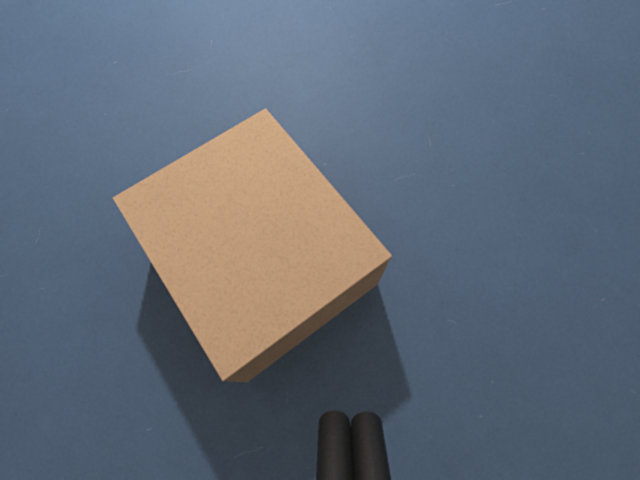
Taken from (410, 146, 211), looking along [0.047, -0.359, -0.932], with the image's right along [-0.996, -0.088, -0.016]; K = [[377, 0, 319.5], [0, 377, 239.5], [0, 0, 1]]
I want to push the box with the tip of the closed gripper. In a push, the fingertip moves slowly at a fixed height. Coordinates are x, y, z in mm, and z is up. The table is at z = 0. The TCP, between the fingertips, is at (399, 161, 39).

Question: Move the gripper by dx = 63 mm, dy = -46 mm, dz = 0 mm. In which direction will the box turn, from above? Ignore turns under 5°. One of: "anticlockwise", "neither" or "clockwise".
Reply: clockwise
